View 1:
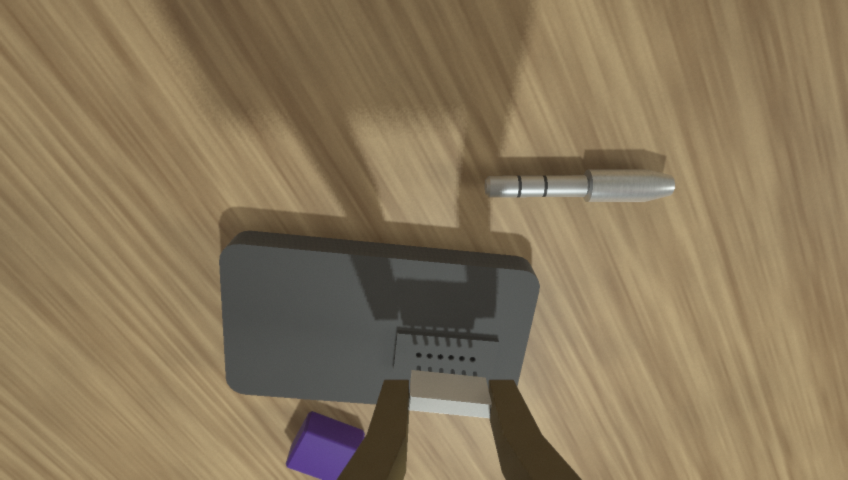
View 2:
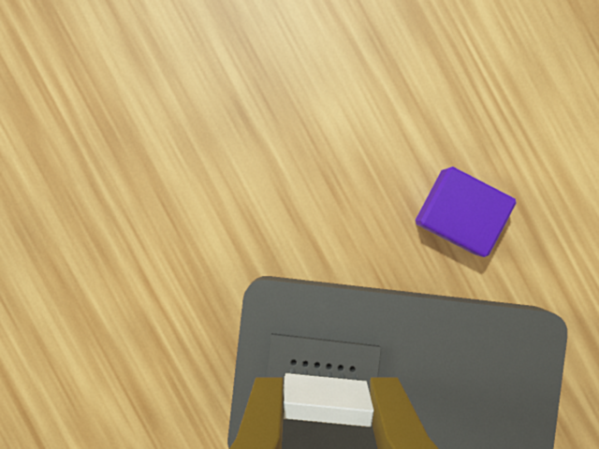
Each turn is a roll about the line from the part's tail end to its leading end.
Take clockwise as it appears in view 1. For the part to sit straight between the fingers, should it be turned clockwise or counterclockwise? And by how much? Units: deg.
6.3° counterclockwise

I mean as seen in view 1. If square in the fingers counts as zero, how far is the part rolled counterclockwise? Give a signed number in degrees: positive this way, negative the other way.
-6.3

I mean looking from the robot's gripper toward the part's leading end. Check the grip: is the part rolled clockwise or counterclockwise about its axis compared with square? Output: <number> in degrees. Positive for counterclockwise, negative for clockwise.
-6.3
